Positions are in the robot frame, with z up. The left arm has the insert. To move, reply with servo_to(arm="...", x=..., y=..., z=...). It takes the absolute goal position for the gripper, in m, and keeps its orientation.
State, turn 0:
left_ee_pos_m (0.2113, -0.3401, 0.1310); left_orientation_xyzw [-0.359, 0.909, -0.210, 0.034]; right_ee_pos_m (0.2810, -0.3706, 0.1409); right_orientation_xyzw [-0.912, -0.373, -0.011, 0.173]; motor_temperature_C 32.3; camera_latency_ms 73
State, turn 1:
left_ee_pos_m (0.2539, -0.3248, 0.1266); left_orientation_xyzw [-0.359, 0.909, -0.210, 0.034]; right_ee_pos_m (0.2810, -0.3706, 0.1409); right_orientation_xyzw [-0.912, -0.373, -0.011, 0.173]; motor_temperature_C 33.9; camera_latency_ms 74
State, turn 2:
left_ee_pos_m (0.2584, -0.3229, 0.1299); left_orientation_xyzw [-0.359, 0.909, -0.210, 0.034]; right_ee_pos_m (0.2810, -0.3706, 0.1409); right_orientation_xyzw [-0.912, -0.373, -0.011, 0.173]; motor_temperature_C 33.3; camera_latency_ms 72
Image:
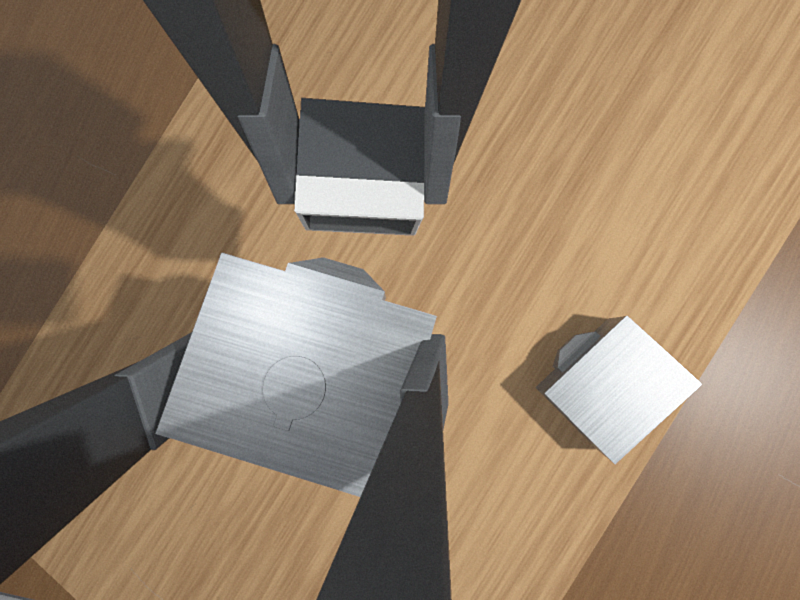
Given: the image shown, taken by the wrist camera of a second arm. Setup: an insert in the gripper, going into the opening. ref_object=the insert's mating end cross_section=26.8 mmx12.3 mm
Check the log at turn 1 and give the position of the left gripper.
(0.2539, -0.3248, 0.1266)
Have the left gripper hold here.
servo_to(arm="left", x=0.2584, y=-0.3229, z=0.1299)
